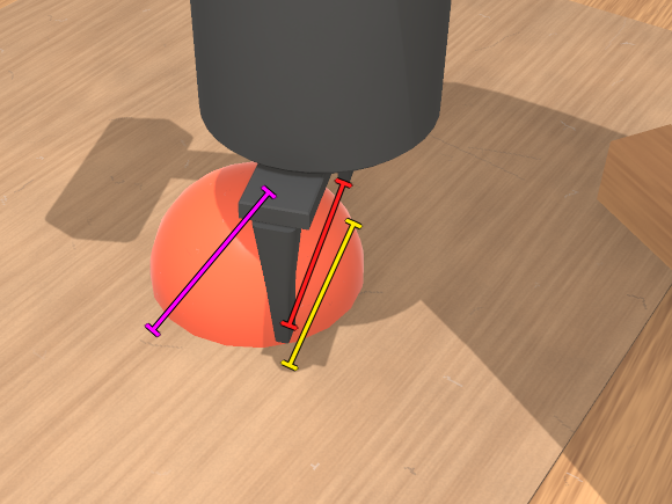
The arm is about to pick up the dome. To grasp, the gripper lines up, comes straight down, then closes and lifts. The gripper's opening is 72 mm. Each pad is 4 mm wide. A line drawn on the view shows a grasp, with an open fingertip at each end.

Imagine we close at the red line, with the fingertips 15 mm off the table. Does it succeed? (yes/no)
no
